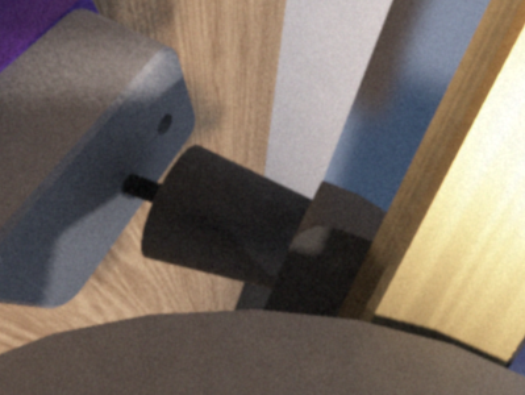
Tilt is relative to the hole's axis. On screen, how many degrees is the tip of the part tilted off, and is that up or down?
3°, down
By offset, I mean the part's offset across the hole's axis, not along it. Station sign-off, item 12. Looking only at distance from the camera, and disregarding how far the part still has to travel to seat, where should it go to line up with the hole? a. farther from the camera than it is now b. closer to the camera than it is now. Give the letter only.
a
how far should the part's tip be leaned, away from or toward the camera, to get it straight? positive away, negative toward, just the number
+4°
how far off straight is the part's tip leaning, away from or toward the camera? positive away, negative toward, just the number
-4°
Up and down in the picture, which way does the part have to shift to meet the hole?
Up
